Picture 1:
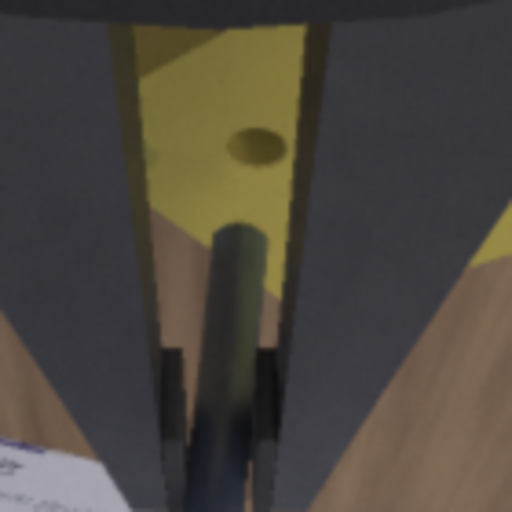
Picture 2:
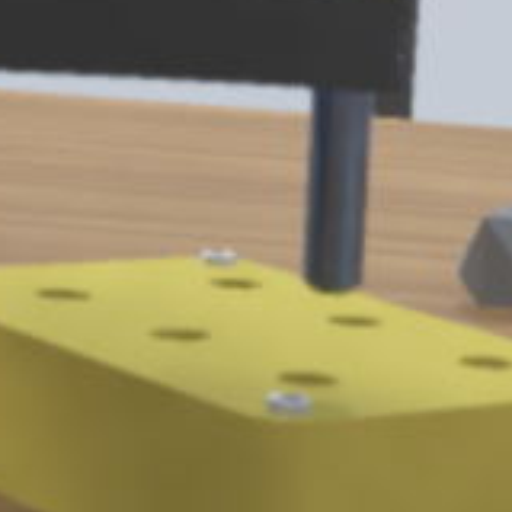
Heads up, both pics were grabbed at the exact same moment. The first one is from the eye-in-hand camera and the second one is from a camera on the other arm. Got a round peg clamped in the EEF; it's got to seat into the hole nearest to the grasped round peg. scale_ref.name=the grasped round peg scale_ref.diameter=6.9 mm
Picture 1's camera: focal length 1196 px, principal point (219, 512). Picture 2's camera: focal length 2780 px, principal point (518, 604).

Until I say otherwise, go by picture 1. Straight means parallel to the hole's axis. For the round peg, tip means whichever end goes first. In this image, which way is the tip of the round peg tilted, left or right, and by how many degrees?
Right, 3 degrees
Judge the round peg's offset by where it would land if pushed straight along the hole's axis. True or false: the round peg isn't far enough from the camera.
False
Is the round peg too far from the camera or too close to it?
Too far from the camera, by 2 mm.
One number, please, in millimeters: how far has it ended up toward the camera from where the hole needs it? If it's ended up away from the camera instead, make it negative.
-2 mm
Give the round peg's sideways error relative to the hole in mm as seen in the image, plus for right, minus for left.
-1 mm
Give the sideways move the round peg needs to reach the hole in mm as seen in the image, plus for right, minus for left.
+1 mm
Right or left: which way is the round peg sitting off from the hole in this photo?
left
